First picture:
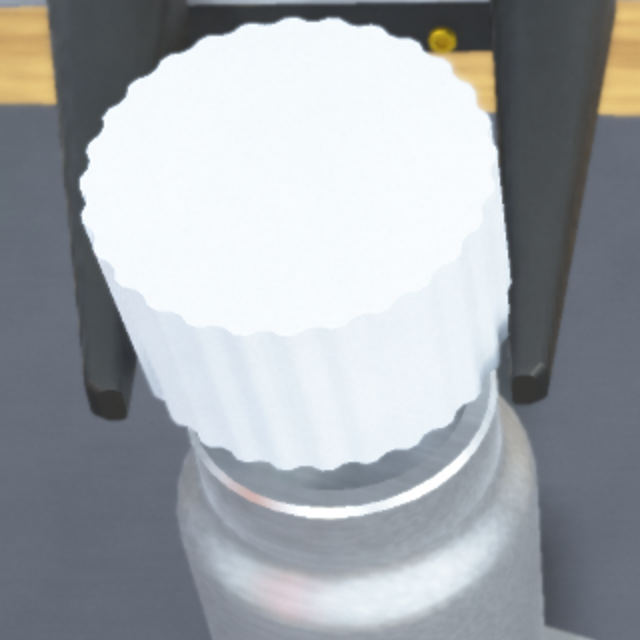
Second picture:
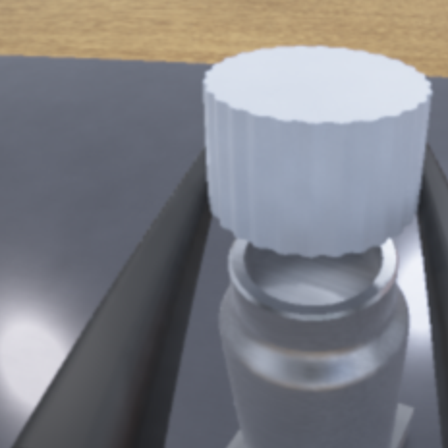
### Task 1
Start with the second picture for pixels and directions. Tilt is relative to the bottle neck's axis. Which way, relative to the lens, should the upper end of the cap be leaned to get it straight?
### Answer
Toward the lens

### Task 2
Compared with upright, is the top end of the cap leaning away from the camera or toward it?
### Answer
away

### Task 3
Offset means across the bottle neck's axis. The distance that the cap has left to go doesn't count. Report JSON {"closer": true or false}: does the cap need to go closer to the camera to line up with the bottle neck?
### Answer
{"closer": true}

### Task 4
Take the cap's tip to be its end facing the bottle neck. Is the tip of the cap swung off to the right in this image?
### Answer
No.

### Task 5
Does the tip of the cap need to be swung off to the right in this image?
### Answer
Yes.

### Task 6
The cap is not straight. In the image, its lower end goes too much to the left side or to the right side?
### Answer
left
